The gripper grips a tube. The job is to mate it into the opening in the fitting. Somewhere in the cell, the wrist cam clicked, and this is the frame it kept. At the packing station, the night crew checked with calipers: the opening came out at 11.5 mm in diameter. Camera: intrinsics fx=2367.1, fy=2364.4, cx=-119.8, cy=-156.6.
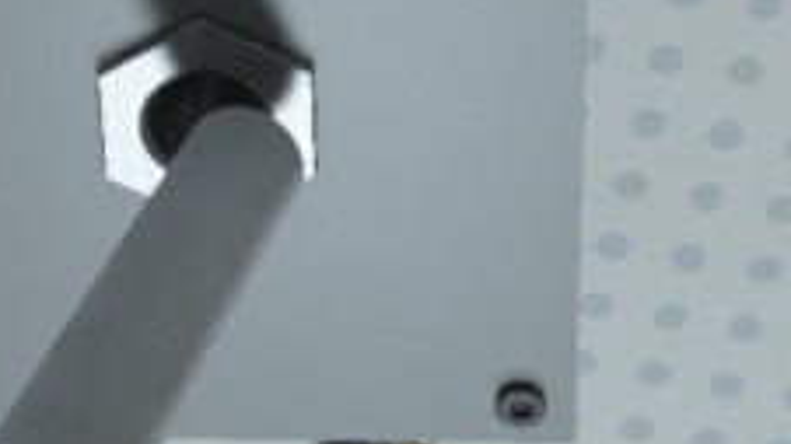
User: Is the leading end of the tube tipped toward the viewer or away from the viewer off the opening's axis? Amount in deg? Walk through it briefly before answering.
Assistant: Leading end at (244, 162)
30 mm back along its center line: (151, 320)
If it were straight, that would be at (242, 371)
The difference has a component of 36.4 px toward the viewer
At about 9.85 px/mm, that's 36.4 / 9.85 = 3.7 mm
Its back end leans asin(3.7 / 30) = 7° that way, so its leading end points away from the viewer
Final answer: Away, 7°
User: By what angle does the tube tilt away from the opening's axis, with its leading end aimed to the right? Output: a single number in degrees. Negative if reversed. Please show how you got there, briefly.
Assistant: Leading end at (244, 162)
30 mm back along its center line: (151, 320)
If it were straight, that would be at (242, 371)
The difference has a component of 92.1 px to the left
At about 12.44 px/mm, that's 92.1 / 12.44 = 7.4 mm
Its back end leans asin(7.4 / 30) = 14° that way, so its leading end points to the right
Final answer: 14
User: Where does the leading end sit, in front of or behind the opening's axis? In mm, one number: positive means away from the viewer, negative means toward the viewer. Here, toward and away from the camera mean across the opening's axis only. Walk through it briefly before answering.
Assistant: Leading end at (244, 162), opening at (206, 127)
Gap along the axis ≈ 7.5 mm
Pushed straight in, it lands at (245, 117)
Its miss has a component of 10.7 px toward the viewer
Scale that way ≈ 8.83 px/mm
Offset = 10.7 / 8.83 = 1.2 mm
Final answer: -1.2
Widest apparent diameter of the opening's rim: 121 px
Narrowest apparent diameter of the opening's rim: 100 px
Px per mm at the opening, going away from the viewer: 8.8
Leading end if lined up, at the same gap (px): (205, 171)
